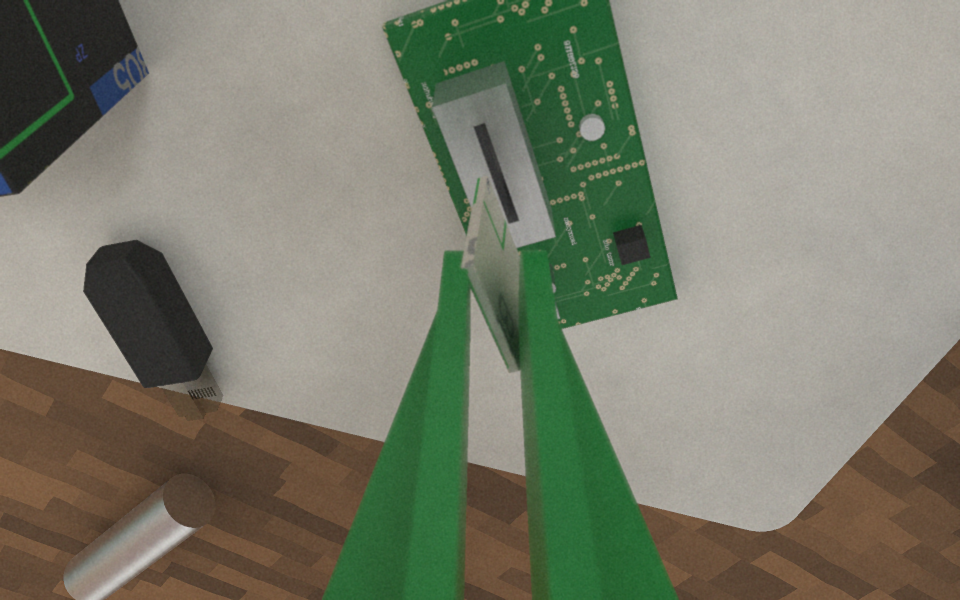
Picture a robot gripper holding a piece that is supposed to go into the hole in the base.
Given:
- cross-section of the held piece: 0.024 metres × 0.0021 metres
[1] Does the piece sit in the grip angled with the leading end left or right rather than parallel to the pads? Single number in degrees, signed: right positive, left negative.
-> 4

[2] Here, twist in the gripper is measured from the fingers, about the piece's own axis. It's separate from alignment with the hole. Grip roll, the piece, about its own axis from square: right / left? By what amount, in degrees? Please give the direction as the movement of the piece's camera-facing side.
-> Left, 20°

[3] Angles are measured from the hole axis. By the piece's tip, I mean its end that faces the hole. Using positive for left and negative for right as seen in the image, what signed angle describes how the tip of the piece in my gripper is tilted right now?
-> -4°

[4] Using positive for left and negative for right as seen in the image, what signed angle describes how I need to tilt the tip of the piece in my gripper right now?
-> 4°

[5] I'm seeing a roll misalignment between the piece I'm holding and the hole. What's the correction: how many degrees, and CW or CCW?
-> 2° CW

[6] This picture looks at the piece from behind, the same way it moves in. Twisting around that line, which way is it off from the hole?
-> Counterclockwise.

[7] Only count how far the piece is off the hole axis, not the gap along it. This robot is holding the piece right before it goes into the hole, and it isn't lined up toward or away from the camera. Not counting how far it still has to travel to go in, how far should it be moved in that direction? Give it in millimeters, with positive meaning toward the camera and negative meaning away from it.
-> +5.1 mm

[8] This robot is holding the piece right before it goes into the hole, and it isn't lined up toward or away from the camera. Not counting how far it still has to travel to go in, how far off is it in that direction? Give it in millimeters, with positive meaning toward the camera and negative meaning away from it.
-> -5.1 mm

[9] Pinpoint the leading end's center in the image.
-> x=502, y=226

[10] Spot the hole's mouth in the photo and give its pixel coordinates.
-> x=497, y=175

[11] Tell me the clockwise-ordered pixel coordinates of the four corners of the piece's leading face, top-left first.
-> x=477, y=177, x=487, y=174, x=525, y=271, x=516, y=274

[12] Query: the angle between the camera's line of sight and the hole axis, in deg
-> 26°

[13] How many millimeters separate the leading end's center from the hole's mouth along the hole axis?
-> 13.1 mm

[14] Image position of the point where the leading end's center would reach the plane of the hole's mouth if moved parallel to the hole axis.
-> x=501, y=196

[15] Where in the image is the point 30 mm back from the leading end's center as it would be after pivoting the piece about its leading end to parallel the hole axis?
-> x=505, y=314
